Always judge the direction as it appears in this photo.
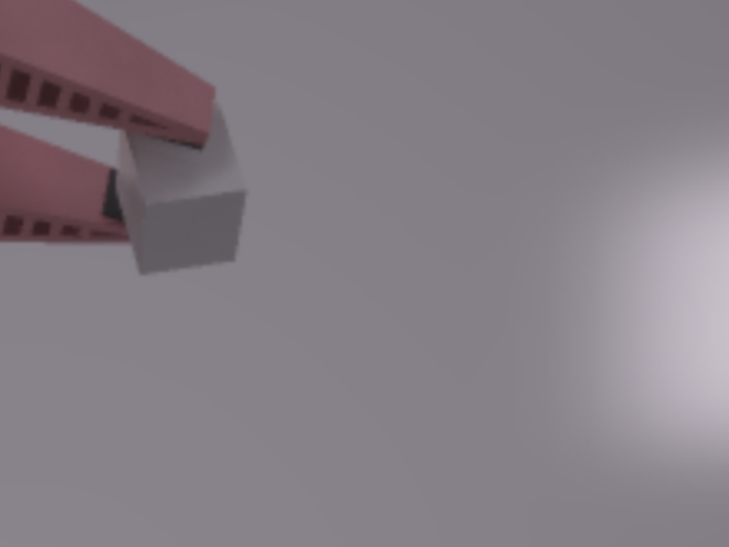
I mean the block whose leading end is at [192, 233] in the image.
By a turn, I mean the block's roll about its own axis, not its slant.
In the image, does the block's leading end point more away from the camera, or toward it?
Toward
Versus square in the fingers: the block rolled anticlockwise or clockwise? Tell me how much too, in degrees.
Anticlockwise, 11°
